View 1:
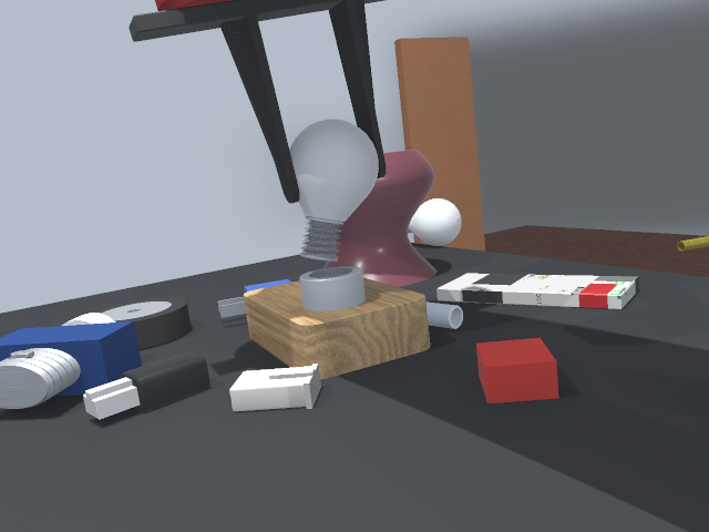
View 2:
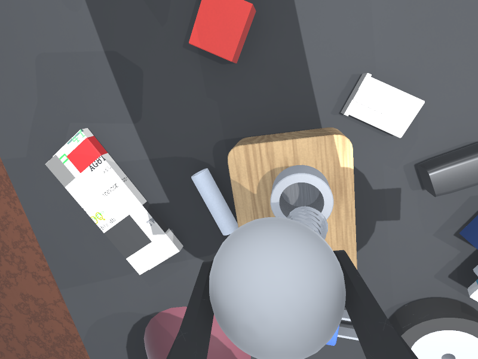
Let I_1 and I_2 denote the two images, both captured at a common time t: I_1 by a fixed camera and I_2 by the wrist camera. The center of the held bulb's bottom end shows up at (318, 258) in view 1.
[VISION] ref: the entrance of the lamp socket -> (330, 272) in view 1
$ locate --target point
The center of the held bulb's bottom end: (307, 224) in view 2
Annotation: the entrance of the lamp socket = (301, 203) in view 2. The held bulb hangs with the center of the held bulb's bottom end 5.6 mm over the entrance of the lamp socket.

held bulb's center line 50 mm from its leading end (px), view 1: (336, 140)
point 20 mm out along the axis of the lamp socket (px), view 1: (324, 225)
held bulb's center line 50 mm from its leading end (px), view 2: (260, 309)
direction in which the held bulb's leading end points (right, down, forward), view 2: [0.46, -0.29, 0.84]
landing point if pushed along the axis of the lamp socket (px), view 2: (306, 218)
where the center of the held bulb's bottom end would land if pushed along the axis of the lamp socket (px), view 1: (320, 271)
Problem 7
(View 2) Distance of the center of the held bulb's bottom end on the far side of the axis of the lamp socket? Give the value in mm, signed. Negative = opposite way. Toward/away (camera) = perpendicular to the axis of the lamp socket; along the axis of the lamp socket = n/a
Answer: 7
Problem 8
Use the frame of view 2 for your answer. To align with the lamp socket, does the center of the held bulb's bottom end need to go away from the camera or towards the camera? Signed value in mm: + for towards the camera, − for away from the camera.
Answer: 7
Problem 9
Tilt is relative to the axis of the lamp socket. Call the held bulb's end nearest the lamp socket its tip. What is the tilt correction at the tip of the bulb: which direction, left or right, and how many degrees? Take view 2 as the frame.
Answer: Left, 17°
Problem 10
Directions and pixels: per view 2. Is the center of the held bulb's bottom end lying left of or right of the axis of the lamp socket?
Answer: right
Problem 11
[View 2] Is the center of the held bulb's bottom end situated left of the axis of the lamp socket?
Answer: no
